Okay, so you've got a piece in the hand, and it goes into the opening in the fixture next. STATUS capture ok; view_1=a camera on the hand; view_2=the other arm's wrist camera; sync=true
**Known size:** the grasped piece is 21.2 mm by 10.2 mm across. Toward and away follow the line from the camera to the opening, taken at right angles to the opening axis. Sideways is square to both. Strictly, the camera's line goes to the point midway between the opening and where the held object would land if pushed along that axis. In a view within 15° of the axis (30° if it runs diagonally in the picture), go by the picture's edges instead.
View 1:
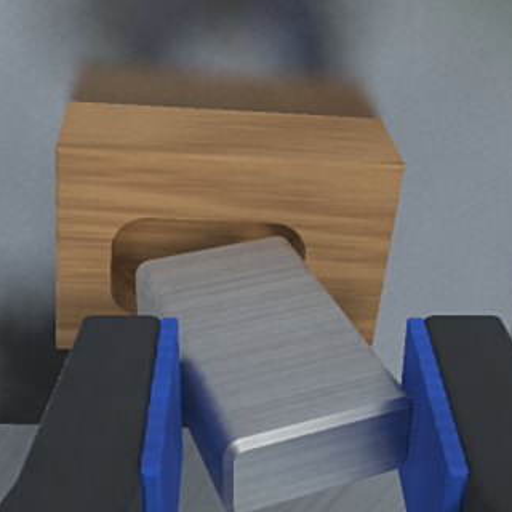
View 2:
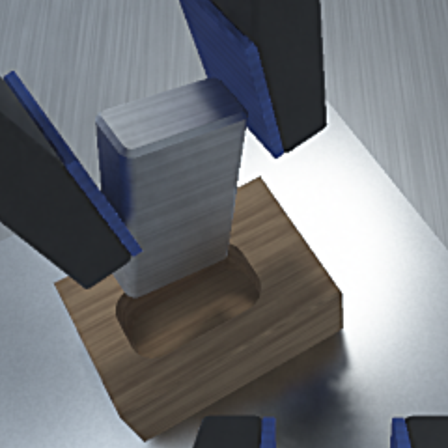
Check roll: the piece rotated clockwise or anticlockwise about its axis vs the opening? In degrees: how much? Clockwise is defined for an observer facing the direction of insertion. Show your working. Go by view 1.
Across its leading end, its midline runs from (141, 291) to (279, 263)
Matched to the opening, that would run from (141, 285) to (279, 268)
So it's rolled about 5° anticlockwise
So: 5° anticlockwise
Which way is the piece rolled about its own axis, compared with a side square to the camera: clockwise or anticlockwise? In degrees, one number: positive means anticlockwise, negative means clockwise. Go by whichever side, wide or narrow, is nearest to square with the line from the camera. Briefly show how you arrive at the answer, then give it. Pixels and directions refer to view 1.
Across its leading end, its midline runs from (141, 291) to (279, 263)
Square to the camera, that would run from (149, 315) to (274, 239)
So it's rolled about 25° clockwise
So: -25
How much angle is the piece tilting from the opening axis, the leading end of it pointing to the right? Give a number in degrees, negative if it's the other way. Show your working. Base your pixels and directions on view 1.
Leading end at (212, 277)
30 mm back along its center line: (301, 424)
If it were straight, that would be at (222, 430)
The difference has a component of 79.6 px to the right
At about 9.4 px/mm, that's 79.6 / 9.4 = 8.5 mm
Its tail end leans asin(8.5 / 30) = 16° that way, so its leading end points to the left
So: -16
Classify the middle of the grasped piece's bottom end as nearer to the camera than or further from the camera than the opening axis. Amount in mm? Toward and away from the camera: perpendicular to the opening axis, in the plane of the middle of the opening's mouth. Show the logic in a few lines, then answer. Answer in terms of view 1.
View 1: leading end at (212, 277), opening at (207, 271)
View 2: leading end at (168, 260), opening at (188, 298)
Let g be the gap along the axis, d the offset away from view 1's camera, and s the offset to the right in view 1
s ≈ 0.6 mm
In view 1 it looks 0.8 mm out along the axis: 0.53 g + 0.85 d = 0.8
In view 2 it looks 7.9 mm out along the axis: 0.49 g - 0.85 d + 0.17 s = 7.9
Solving: g = 8.4 mm, d = -4.3 mm
So: 4.3 mm nearer
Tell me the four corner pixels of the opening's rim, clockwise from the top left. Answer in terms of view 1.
(112, 216), (309, 224), (296, 322), (109, 316)
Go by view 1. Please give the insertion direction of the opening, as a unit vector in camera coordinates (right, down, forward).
[-0.07, -0.45, 0.89]
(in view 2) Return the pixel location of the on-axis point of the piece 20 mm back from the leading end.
(171, 186)
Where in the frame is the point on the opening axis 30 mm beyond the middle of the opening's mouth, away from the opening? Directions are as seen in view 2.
(147, 212)
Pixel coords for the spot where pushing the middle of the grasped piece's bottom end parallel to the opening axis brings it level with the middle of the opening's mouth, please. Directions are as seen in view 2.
(178, 281)
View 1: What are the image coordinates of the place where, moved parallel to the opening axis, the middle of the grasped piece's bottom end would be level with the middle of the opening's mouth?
(210, 245)
